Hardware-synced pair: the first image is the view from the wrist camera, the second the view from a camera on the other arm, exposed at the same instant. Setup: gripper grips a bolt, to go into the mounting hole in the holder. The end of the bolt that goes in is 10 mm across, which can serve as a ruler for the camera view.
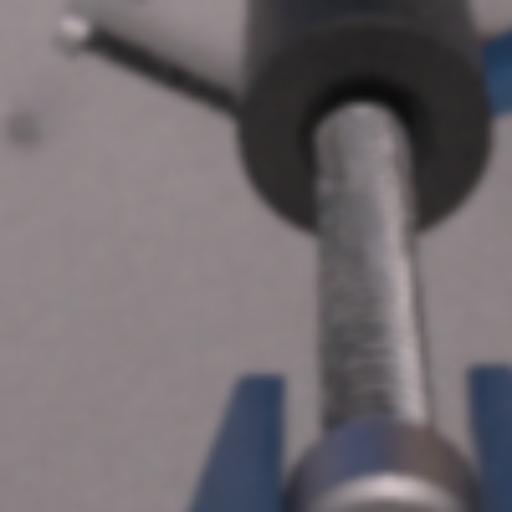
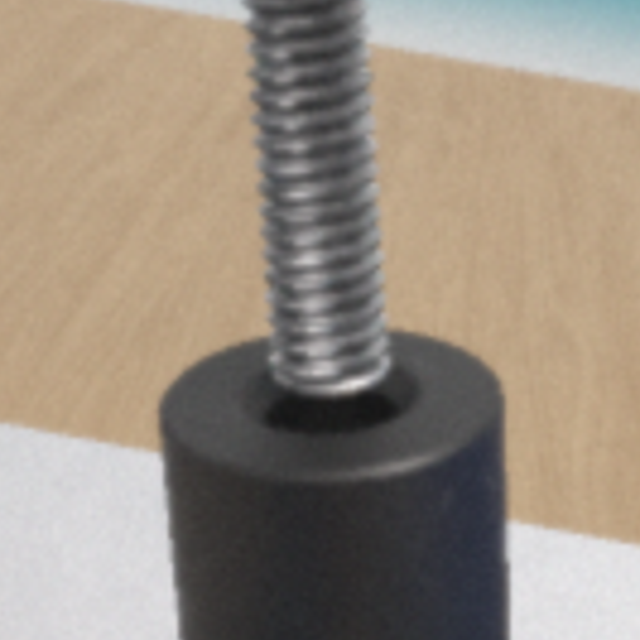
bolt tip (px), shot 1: (361, 144)
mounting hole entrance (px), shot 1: (365, 136)
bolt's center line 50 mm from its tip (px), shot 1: (378, 445)
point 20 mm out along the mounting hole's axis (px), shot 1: (371, 234)
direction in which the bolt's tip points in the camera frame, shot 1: [-0.02, -0.34, 0.94]
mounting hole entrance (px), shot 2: (330, 393)
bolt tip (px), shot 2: (330, 372)
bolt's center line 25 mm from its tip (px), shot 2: (310, 79)
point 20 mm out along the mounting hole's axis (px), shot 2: (315, 162)
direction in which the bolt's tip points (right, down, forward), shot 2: [0.07, 0.95, 0.30]
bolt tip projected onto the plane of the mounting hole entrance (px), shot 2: (331, 390)
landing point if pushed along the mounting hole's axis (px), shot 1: (360, 136)
